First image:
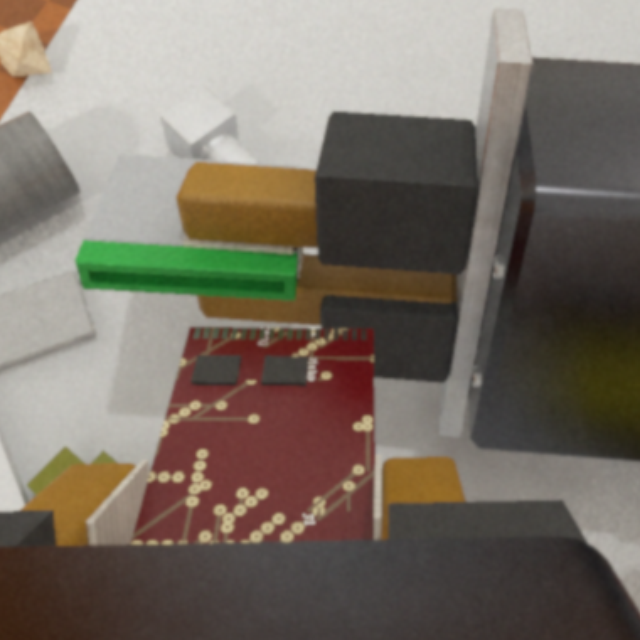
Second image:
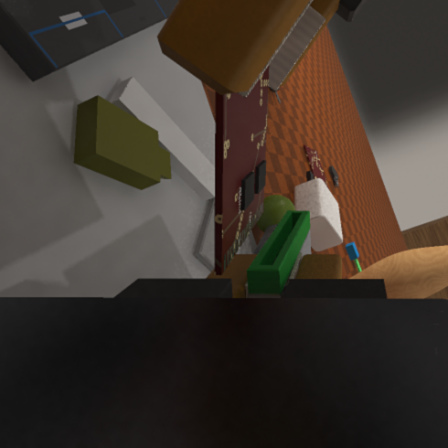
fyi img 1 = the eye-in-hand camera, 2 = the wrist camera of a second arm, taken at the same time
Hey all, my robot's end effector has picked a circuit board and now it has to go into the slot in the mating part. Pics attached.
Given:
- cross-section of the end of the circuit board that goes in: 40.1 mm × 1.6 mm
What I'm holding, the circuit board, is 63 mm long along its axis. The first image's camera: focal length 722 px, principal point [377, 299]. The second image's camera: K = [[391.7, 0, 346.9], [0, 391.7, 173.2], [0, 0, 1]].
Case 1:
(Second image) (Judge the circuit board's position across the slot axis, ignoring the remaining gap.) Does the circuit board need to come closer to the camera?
No.
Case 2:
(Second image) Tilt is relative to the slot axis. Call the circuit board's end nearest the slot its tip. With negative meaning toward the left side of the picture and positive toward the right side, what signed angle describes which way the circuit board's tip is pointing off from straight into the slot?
-5°
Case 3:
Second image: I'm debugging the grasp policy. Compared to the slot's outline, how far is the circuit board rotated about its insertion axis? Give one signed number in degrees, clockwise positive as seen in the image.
-3°
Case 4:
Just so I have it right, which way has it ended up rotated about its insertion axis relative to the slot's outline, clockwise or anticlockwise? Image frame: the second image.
Anticlockwise
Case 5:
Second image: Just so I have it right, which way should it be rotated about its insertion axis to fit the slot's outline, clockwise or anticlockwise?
Clockwise
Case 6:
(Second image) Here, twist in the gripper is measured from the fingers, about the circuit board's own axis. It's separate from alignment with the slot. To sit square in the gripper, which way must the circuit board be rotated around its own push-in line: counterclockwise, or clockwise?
It must be rotated counterclockwise, by 3 degrees.
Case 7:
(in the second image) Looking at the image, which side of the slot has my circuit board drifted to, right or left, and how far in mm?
Left, 11.4 mm
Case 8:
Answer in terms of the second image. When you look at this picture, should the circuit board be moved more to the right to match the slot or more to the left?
right
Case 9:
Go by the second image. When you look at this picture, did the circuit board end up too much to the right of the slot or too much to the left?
left
